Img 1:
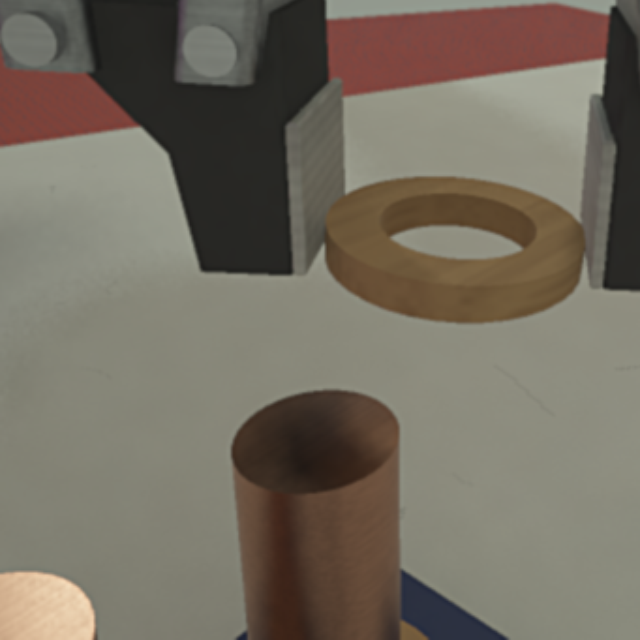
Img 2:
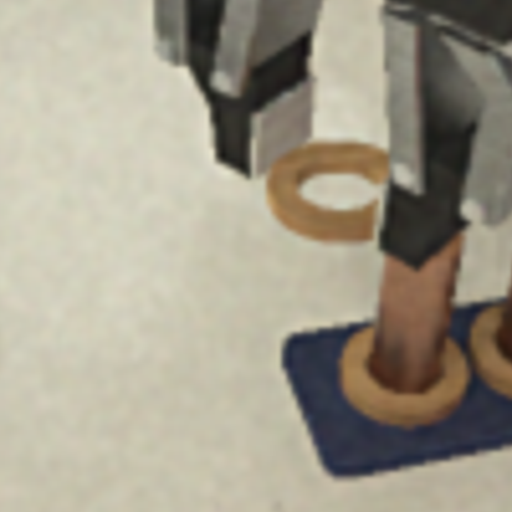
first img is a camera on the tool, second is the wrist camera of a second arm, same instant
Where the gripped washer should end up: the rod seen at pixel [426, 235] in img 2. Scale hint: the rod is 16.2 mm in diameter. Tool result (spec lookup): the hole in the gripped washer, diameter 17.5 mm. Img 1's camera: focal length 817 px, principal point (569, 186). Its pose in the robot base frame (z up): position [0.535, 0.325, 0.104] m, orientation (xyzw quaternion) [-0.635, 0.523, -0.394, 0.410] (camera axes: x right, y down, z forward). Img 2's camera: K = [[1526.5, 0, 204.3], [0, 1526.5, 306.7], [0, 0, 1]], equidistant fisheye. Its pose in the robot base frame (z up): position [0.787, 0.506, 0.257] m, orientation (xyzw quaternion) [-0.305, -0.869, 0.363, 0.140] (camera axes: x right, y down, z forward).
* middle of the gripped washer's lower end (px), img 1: (456, 258)
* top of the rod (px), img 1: (317, 437)
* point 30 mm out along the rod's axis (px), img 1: (304, 154)
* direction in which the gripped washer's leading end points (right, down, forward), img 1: [-0.14, 0.93, 0.35]
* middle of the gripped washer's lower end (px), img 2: (339, 199)
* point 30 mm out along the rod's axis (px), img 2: (444, 120)
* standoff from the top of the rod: 12.8 mm
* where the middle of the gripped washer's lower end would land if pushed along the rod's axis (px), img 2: (334, 247)
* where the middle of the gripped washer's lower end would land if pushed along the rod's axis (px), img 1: (453, 355)
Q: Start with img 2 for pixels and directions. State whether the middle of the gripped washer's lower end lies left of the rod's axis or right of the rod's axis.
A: left
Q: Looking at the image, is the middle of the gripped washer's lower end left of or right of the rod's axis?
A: left
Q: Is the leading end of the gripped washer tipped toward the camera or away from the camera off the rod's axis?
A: toward
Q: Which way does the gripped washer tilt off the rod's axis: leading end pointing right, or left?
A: right
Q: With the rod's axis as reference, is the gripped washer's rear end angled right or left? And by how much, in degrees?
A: left, 3.0°
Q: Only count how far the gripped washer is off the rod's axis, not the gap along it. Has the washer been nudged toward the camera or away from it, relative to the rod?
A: Toward it
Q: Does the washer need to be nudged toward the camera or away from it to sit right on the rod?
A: Away from it
